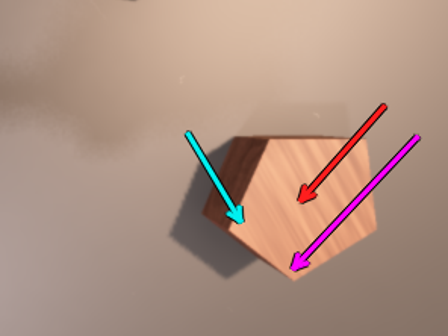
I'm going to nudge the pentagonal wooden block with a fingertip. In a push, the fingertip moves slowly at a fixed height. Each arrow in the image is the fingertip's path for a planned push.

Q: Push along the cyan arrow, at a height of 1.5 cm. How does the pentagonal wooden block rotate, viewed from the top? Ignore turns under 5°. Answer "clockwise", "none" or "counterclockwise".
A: counterclockwise
